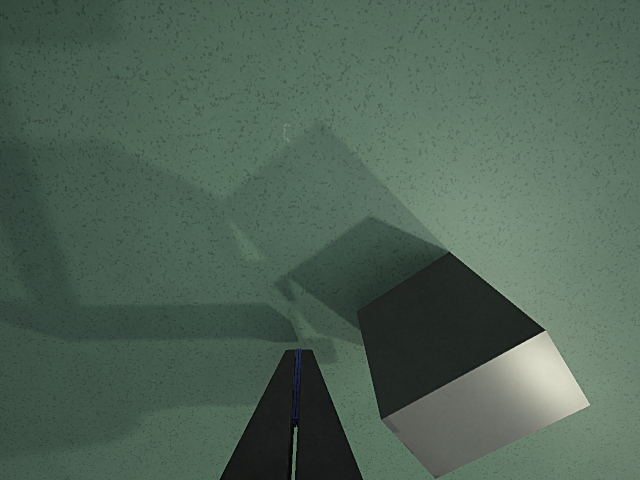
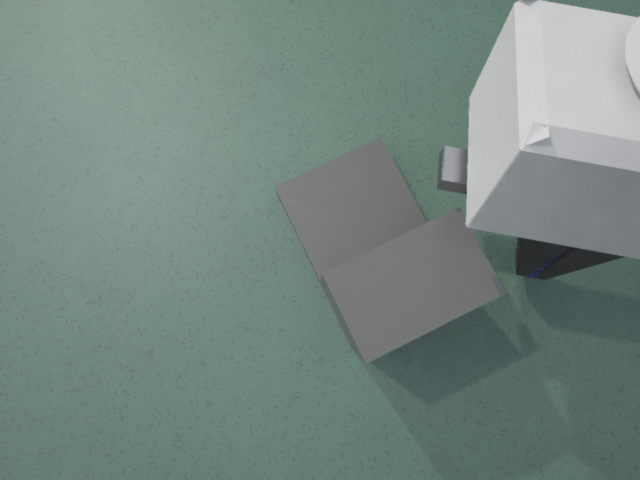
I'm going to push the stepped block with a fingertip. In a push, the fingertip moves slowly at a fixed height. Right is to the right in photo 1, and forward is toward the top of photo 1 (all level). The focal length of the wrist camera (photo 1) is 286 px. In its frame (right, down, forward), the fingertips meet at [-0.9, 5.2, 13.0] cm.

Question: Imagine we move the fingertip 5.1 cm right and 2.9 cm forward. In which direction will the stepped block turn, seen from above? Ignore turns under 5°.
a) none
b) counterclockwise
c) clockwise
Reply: c

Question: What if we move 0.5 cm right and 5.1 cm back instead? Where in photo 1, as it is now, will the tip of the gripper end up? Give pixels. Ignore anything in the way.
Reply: [311, 436]

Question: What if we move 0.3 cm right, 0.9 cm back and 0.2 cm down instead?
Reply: [307, 366]

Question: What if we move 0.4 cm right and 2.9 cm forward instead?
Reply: [308, 297]
